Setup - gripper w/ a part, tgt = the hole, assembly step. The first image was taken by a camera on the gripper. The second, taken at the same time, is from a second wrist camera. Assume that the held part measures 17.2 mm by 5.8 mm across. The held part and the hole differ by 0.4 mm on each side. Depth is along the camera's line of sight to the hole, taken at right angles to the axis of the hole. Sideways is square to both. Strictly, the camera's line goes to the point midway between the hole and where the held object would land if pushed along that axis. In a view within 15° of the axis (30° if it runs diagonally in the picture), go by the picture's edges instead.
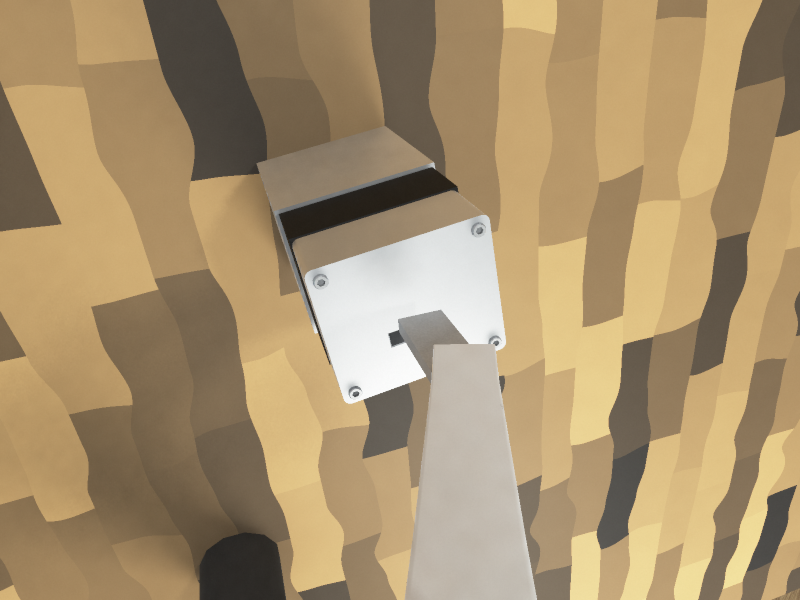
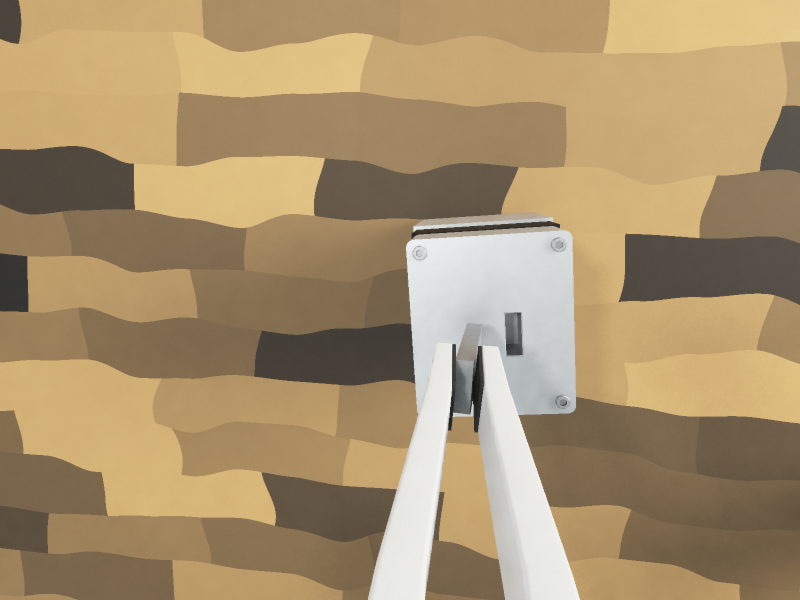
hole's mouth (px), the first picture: x=410, y=333
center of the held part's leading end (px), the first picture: x=420, y=320
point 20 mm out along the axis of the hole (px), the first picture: x=426, y=358
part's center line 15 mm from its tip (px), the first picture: x=432, y=338
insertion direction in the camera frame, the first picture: [-0.30, -0.45, 0.84]
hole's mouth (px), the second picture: x=513, y=334
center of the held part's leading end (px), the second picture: x=473, y=345
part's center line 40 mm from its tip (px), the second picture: x=465, y=377
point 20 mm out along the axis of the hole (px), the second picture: x=518, y=346
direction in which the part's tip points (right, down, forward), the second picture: [0.18, -0.19, 0.97]
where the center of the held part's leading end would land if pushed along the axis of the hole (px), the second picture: x=472, y=333
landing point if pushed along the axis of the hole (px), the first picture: x=405, y=298
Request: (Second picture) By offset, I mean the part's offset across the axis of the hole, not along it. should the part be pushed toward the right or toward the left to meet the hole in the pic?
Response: toward the right
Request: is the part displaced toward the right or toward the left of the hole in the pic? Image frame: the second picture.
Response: toward the left
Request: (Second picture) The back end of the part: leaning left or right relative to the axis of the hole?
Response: left
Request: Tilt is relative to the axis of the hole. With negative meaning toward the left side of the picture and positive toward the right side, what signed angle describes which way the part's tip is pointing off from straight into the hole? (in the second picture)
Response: +4°
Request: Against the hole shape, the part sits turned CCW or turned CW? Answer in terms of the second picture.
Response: CW
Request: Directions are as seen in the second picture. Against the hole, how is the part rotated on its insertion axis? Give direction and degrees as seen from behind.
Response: Clockwise 7°
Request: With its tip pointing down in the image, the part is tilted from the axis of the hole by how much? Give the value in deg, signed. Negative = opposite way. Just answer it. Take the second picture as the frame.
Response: -1
